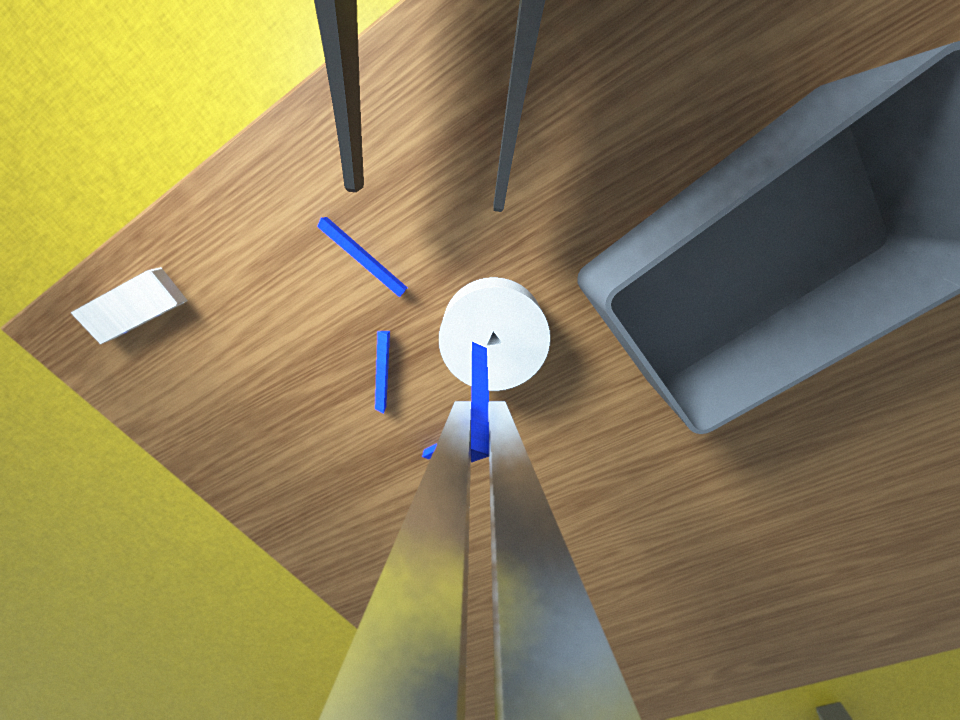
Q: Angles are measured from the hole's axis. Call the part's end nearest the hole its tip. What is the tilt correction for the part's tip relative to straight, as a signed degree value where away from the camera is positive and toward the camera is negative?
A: +16°

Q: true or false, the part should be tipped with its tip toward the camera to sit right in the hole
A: false

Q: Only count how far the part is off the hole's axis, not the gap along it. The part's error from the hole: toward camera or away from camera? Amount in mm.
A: Toward camera, 11.7 mm.

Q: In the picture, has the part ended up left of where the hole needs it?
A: Yes

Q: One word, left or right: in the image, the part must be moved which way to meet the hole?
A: right

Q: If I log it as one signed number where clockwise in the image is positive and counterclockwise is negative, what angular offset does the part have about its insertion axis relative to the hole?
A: -24°
